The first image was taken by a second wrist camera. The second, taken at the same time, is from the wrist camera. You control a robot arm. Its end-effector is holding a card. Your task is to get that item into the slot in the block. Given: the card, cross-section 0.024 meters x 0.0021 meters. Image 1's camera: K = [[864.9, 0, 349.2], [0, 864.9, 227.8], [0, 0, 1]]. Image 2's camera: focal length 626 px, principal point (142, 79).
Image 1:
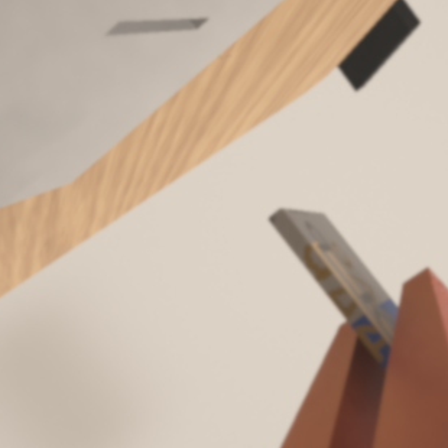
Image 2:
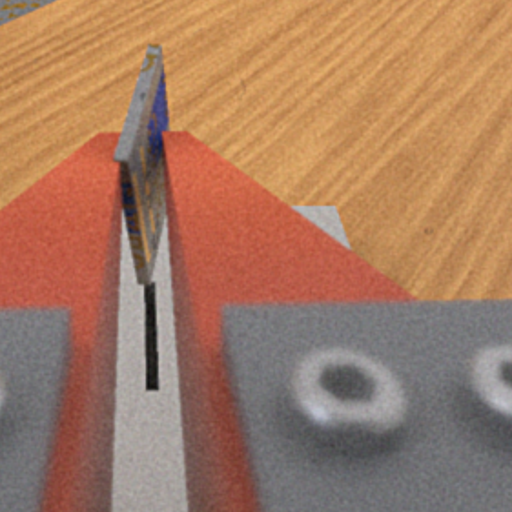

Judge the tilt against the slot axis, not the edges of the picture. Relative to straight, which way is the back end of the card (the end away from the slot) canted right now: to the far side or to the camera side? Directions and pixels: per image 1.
Camera side
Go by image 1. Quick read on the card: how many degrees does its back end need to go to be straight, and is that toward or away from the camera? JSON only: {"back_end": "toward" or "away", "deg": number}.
{"back_end": "away", "deg": 9}
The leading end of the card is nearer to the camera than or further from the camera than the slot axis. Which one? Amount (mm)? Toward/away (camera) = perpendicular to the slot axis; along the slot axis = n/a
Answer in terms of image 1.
3 mm further
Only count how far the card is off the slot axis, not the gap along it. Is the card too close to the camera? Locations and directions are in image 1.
No.
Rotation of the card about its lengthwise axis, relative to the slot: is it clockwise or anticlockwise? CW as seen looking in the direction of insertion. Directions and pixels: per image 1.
clockwise
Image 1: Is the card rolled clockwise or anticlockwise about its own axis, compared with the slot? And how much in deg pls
13° clockwise
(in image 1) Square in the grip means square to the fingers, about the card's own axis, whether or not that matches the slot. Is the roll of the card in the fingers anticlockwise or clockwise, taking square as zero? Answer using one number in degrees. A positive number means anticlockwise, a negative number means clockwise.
-13
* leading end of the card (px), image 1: (298, 214)
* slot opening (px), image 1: (162, 26)
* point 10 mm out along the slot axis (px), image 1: (212, 92)
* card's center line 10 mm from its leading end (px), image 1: (347, 277)
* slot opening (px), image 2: (151, 331)
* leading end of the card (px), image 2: (157, 225)
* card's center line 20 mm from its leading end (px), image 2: (147, 151)
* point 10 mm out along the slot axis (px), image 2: (150, 300)
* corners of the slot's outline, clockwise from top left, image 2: (144, 281), (155, 281), (159, 390), (145, 390)
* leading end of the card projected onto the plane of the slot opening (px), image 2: (157, 321)
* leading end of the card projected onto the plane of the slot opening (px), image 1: (162, 32)
